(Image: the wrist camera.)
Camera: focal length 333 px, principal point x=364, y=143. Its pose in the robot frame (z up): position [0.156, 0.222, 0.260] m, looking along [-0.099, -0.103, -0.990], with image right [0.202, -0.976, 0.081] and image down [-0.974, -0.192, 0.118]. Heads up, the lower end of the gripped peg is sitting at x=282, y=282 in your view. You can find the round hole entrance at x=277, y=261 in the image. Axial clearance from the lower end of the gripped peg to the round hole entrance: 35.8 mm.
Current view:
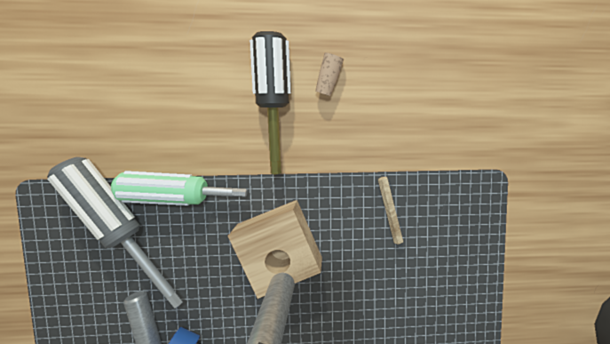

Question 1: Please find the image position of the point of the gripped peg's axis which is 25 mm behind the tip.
x=275, y=307

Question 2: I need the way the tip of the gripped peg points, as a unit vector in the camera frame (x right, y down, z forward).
[-0.08, -0.12, 0.99]

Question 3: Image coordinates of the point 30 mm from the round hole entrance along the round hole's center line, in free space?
x=269, y=283

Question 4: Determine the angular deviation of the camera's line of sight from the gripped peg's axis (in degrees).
30

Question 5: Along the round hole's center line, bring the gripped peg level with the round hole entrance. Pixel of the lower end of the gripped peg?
x=290, y=256

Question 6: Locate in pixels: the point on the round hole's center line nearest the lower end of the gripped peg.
x=267, y=288

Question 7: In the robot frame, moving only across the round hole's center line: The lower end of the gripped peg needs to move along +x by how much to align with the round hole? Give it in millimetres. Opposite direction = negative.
-5.3

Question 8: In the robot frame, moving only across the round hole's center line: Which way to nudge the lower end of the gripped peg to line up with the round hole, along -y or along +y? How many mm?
8.4 mm +y

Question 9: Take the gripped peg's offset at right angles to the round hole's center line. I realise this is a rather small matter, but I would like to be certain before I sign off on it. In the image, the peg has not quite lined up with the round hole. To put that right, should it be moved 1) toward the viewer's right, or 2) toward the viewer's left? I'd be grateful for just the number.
2

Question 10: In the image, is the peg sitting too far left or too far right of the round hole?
Right

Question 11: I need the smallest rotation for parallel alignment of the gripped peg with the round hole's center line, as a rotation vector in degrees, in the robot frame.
[0, 0, 0]

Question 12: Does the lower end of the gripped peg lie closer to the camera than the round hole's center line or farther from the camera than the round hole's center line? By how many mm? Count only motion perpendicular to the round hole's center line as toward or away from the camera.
6.4 mm closer

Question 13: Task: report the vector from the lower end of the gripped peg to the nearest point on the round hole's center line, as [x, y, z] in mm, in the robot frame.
[-5.3, 8.4, 0.0]
